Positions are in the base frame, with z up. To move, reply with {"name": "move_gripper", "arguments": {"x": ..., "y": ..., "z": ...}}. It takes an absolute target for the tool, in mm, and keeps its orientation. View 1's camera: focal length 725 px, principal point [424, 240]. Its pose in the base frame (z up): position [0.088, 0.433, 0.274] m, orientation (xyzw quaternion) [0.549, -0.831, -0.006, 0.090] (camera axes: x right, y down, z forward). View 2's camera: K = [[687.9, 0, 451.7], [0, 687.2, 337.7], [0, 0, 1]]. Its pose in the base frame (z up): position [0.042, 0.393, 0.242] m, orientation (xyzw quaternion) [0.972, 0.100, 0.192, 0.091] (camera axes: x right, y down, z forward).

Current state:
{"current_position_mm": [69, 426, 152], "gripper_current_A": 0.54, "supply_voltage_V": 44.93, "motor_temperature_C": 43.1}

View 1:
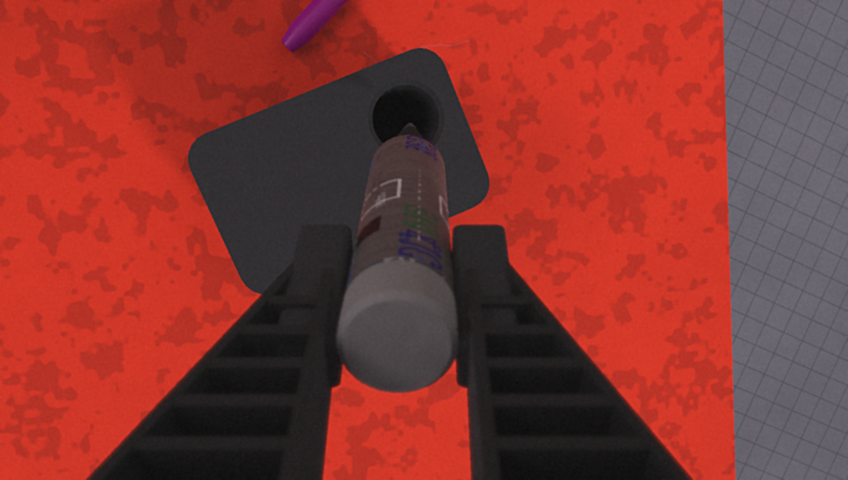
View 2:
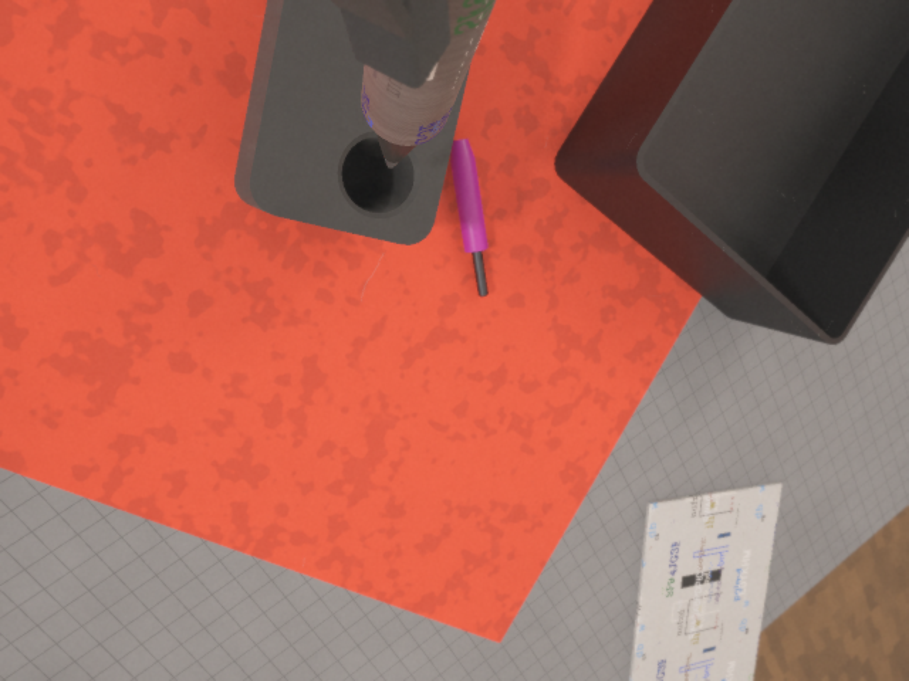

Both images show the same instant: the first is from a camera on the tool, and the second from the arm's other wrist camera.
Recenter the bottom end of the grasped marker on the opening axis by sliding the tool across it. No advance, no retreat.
{"name": "move_gripper", "arguments": {"x": 71, "y": 424, "z": 152}}
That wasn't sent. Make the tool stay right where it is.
{"name": "move_gripper", "arguments": {"x": 69, "y": 426, "z": 152}}
